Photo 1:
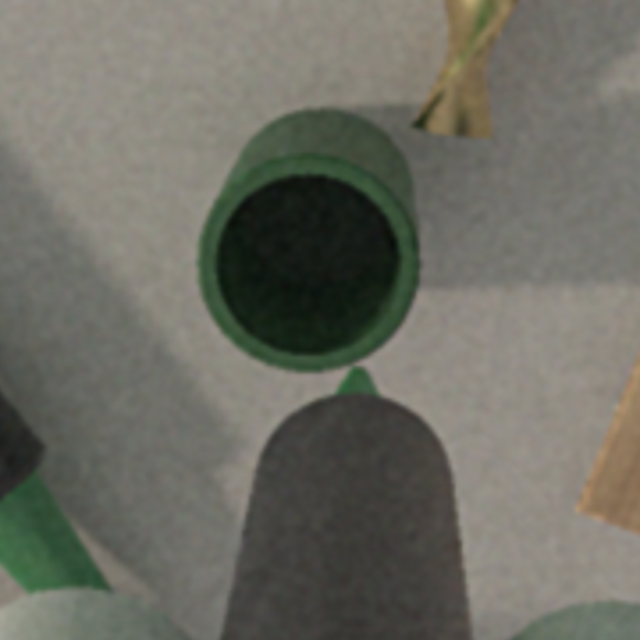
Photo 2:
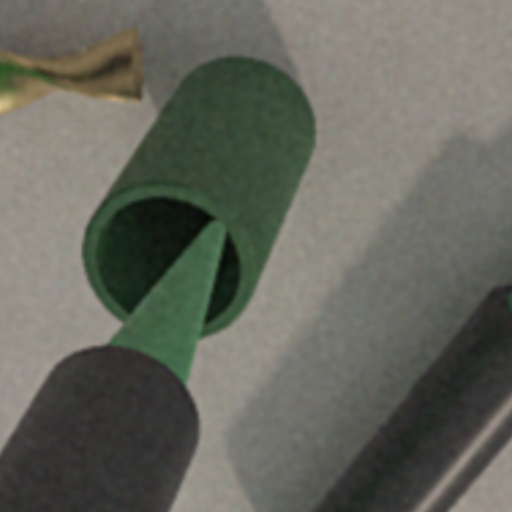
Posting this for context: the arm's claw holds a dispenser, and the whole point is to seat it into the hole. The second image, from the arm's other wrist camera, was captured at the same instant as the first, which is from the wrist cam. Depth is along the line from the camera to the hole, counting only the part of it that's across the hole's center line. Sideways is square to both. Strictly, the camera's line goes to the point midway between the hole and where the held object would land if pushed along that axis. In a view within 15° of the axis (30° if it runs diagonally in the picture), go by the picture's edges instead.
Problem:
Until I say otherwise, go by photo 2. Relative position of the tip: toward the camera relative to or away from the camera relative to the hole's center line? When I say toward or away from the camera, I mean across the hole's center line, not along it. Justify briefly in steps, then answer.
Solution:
Tip at [216, 229], hole at [168, 264]
Gap along the axis ≈ 4.8 mm
Pushed straight in, it lands at [227, 208]
Its miss has a component of 76.7 px toward the camera
Scale that way ≈ 8.6 px/mm
Offset = 76.7 / 8.6 = 8.9 mm
So: toward
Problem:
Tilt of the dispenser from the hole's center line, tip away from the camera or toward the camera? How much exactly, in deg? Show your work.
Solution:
If it were straight, the dispenser would be seen about 29° from end-on
It's seen about 29° from end-on
Its tail end leans 29 - 29 = 0°
So: 0 degrees
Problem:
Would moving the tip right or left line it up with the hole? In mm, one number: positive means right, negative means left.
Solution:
-2.7
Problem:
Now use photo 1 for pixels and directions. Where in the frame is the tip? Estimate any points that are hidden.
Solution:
[358, 376]
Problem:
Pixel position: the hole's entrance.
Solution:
[308, 265]
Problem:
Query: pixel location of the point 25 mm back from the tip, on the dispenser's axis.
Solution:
[355, 453]
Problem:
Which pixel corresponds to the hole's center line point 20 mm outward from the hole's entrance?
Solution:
[299, 312]
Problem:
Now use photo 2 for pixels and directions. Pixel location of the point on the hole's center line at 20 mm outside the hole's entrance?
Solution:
[114, 364]
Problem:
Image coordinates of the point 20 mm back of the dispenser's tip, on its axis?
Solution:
[164, 329]
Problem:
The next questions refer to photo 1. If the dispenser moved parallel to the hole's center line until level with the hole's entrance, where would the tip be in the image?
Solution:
[358, 363]
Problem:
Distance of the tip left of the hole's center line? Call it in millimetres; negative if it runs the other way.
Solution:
-4.0
